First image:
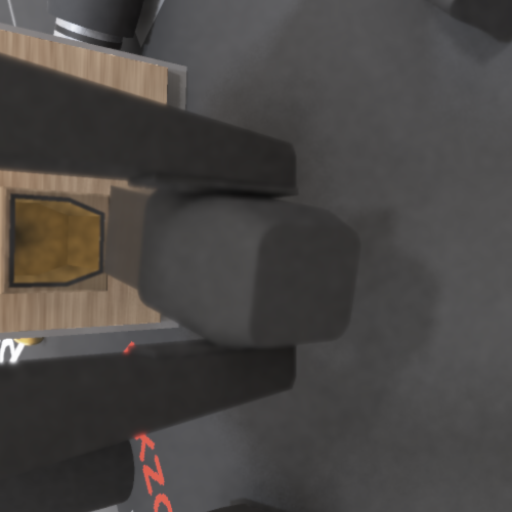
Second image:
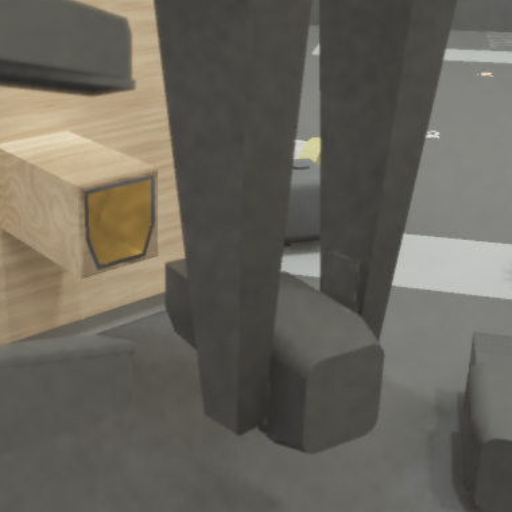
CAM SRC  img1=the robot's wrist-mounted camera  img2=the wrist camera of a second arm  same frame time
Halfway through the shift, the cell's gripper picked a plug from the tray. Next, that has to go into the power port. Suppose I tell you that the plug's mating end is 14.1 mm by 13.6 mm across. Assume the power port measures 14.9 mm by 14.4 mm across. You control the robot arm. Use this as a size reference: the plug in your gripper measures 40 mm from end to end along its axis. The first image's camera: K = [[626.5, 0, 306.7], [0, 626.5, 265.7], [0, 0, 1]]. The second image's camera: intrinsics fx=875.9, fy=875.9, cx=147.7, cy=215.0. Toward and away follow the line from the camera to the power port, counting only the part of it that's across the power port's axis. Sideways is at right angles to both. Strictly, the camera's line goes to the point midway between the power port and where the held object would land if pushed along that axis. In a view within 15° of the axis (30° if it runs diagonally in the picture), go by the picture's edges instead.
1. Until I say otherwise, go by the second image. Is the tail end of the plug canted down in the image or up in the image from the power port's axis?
down
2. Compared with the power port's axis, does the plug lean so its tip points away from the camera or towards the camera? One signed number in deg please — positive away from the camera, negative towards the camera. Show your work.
If it were straight, the plug would be seen about 46° from end-on
It's seen about 40° from end-on
Its tail end leans 46 - 40 = 6° towards the camera, so its tip points away from the camera
Answer: +6
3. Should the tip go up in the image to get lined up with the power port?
yes
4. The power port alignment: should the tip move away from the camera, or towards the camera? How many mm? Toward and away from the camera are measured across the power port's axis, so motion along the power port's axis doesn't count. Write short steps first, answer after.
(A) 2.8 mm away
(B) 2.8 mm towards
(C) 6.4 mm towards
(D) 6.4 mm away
The second image: tip at x=197, y=290, power port at x=120, y=223
The first image: tip at x=148, y=230, power port at x=58, y=241
Let g be the gap along the axis, d the offset away from the second image's camera, and s the offset downward in the second image
s ≈ 4.3 mm
In the second image it looks 17.8 mm out along the axis: 0.63 g + 0.77 d - 0.02 s = 17.8
In the first image it looks -3.1 mm across the axis (down is positive): -0.84 d + 0.53 s = -3.1
Solving: g = 20.6 mm, d = 6.4 mm
Answer: C
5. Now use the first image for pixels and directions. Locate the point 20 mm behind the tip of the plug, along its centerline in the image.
x=214, y=253
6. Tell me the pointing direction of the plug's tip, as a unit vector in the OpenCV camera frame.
[-0.64, -0.20, 0.74]
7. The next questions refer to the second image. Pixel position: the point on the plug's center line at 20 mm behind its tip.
x=261, y=338
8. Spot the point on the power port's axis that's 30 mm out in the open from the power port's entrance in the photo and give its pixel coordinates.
x=222, y=275
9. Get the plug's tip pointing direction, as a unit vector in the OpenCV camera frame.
[-0.47, -0.31, 0.83]
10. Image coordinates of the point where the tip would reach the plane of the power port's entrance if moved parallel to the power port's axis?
x=132, y=254
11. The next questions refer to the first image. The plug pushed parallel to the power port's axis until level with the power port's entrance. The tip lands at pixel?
x=98, y=228
